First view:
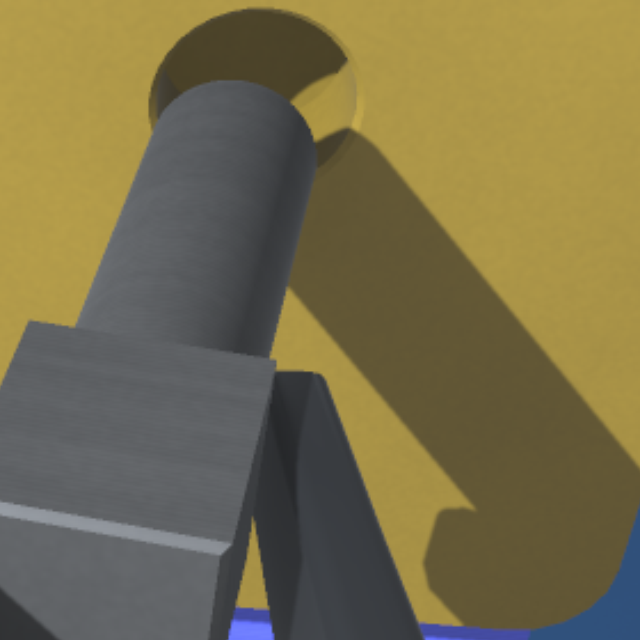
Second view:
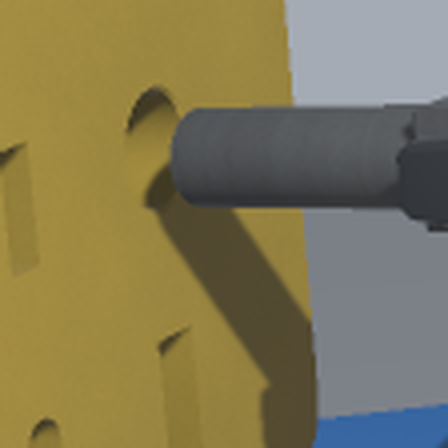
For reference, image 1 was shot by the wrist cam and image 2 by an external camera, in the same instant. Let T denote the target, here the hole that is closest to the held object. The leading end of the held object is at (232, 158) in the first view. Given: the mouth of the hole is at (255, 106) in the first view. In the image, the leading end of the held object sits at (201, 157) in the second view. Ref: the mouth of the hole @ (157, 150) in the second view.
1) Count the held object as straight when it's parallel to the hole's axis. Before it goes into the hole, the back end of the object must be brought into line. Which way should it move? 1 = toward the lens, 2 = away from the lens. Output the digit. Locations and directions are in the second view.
2
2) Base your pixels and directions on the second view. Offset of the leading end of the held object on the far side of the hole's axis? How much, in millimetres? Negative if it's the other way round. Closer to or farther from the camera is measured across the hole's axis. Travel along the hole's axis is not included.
-2
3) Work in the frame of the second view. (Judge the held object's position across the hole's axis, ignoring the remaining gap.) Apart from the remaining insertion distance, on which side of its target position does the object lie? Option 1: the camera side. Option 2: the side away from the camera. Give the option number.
1
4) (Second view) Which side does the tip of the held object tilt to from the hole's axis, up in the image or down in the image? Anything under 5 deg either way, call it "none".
none
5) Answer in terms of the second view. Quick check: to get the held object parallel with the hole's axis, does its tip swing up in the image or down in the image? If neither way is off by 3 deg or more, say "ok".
ok
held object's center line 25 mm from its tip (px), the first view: (177, 326)
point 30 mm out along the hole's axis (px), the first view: (261, 324)
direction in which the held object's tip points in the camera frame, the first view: [0.27, -0.58, 0.77]
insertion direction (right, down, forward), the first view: [0.12, -0.64, 0.76]
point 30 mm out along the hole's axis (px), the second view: (365, 154)
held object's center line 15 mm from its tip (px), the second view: (294, 157)
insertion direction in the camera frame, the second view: [-0.85, -0.04, 0.52]
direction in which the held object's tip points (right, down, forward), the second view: [-0.76, -0.02, 0.65]
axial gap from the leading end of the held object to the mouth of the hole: 7 mm
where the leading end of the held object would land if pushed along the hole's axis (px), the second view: (150, 156)
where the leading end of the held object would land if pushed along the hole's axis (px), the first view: (231, 109)
